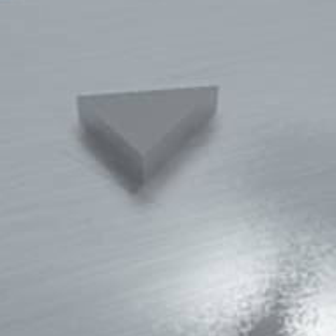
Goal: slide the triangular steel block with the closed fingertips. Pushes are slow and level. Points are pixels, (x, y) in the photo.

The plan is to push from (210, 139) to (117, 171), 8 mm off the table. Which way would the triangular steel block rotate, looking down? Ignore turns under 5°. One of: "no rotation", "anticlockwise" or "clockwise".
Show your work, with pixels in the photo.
In the photo, it goes mostly left.
The center of mass is at (146, 123).
The push's line passes below the center of mass.
Pushing left, below the center of mass, turns it clockwise.
Answer: clockwise
